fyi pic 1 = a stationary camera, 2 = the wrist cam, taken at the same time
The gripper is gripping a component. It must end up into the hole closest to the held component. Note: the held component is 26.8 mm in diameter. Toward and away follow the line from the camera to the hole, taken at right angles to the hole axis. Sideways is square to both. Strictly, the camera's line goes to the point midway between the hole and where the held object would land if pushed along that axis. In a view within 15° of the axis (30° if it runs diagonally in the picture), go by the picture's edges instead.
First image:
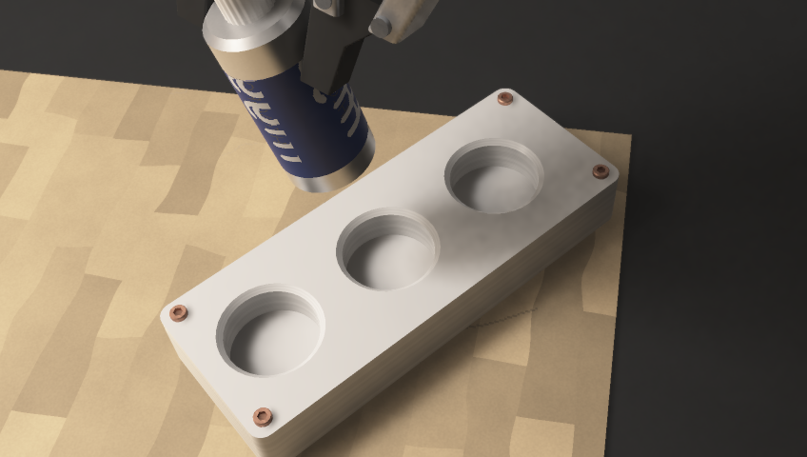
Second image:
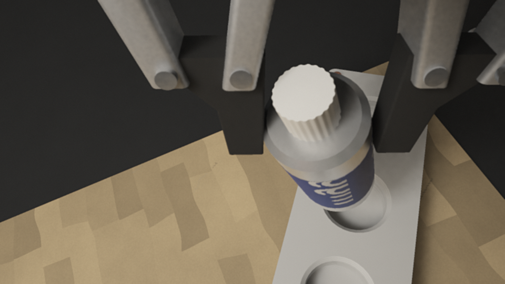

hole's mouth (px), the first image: [388, 247]
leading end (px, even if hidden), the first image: [333, 160]
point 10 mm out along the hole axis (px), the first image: [385, 228]
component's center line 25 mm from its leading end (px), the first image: [300, 99]
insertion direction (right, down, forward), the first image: [0.06, 0.61, 0.79]
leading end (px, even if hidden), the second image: [337, 177]
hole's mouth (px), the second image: [355, 198]
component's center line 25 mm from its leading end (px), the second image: [329, 157]
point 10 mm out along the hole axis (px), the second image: [358, 191]
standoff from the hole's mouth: 39.4 mm
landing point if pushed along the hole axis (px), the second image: [331, 209]
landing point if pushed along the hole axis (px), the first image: [348, 242]

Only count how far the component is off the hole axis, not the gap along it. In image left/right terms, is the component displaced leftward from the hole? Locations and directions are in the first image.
Yes

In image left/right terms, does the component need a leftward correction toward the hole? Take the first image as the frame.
No

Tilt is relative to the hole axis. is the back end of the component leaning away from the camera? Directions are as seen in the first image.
yes

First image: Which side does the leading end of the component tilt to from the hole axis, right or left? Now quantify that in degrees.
13.0° right

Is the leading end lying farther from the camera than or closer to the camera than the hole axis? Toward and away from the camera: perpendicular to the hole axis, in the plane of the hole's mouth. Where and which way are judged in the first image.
farther
